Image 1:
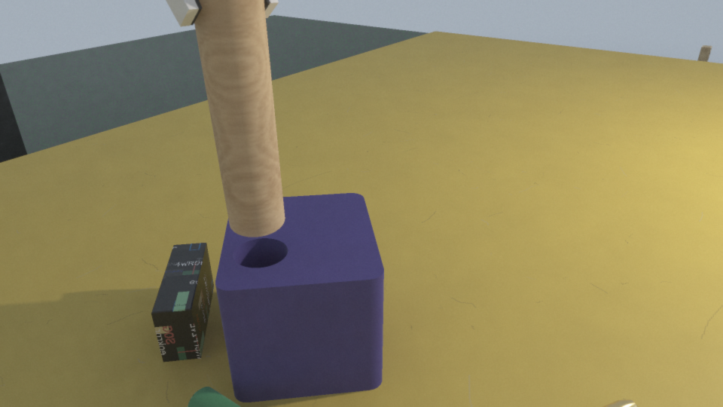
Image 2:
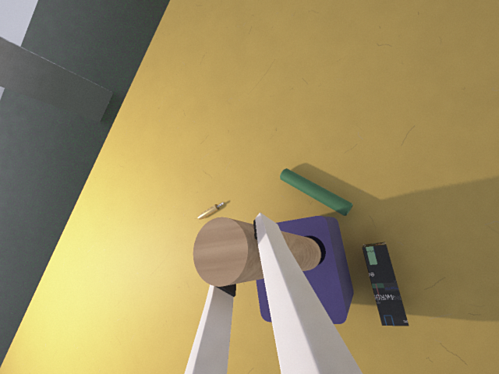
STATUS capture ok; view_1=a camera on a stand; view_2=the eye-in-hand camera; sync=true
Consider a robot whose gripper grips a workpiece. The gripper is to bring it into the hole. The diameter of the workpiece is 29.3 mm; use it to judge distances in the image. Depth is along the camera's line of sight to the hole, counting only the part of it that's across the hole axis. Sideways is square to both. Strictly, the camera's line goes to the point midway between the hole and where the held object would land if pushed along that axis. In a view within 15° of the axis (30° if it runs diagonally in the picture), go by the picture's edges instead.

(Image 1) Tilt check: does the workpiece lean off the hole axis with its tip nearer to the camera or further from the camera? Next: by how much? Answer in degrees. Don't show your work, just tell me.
7.1° further
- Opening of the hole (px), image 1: (260, 252)
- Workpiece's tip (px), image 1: (257, 220)
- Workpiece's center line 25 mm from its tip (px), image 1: (252, 180)
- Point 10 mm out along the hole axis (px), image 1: (258, 237)
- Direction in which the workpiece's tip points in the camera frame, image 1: [-0.01, 0.81, 0.58]
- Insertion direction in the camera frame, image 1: [0.01, 0.88, 0.47]
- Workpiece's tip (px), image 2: (304, 253)
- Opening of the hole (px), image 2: (310, 250)
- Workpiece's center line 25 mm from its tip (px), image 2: (295, 253)
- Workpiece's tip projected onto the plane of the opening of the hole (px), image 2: (310, 250)
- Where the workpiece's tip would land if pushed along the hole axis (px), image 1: (261, 252)

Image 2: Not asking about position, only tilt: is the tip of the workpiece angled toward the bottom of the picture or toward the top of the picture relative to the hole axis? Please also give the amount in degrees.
6.8° down

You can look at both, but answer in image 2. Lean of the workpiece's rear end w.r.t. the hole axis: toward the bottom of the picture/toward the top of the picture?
Up
